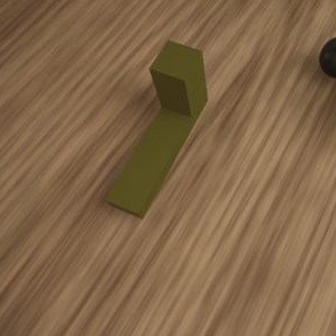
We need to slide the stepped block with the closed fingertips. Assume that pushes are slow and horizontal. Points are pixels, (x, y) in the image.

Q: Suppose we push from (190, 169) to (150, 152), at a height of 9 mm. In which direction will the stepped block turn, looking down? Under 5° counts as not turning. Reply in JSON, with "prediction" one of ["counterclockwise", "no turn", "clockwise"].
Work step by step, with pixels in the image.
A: In the image, it goes mostly left.
The center of mass is at (169, 116). Projected to the push's height, it's at (172, 124).
The push's line passes below the center of mass.
Pushing left, below the center of mass, turns it clockwise.
Answer: {"prediction": "clockwise"}
